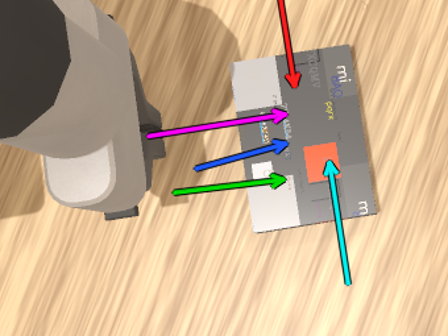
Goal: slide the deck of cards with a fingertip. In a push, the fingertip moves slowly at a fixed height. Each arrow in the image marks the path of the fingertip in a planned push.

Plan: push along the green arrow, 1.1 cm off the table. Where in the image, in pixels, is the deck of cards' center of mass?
(303, 139)

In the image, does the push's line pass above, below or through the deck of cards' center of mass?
Below it

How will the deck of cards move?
It slides, and turns counterclockwise by about 10° (seen from above).
